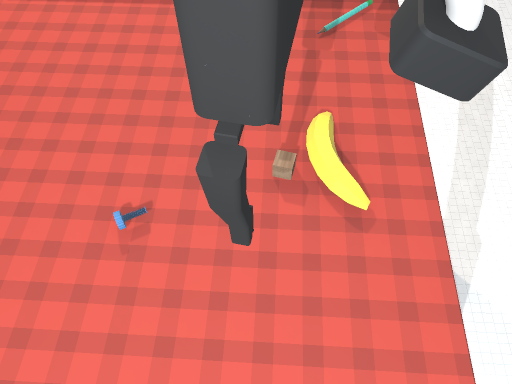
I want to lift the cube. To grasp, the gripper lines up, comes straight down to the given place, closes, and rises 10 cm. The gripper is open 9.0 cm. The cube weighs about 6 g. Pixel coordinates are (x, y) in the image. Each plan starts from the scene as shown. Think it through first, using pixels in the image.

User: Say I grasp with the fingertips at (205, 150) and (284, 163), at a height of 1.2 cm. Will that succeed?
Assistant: Way in: a finger hits the cube at (285, 154).
Answer: No.

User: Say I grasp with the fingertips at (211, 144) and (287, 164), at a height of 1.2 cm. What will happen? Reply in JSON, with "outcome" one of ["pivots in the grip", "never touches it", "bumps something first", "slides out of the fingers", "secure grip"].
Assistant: Way in: a finger hits the cube at (289, 155).
Answer: {"outcome": "bumps something first"}

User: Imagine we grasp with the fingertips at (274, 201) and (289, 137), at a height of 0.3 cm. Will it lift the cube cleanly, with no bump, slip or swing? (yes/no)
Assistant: Way in: clear.
The fingers overlap it by 1.8 cm from their tips.
Width at the pads: 2.1 cm
Once gripped, the pads press on it head-on.
Weight: about 6 g
Center of mass: (284, 164), 0.2 cm horizontally from the middle of where it's gripped
The pads can hold that.
Answer: yes

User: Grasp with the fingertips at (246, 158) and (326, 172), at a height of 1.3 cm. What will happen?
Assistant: Way in: a finger hits the banana at (329, 160).
Answer: A finger hits the banana on the way in.

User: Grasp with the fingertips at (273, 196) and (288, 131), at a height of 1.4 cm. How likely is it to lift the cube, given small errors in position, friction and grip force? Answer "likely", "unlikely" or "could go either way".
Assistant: Way in: clear.
The fingers overlap it by 0.8 cm from their tips.
Width at the pads: 2.1 cm
Once gripped, the pads press on it head-on.
Weight: about 6 g
Center of mass: (284, 164), 0.3 cm horizontally from the middle of where it's gripped
The pads can hold that.
Answer: likely

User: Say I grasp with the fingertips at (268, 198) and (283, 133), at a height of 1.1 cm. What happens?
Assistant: Way in: clear.
The fingers overlap it by 1.1 cm from their tips.
Width at the pads: 2.1 cm
Once gripped, the pads press on it head-on.
Weight: about 6 g
Center of mass: (284, 164), 0.8 cm horizontally from the middle of where it's gripped
The pads can hold that.
Answer: It's held firmly, and lifts cleanly.
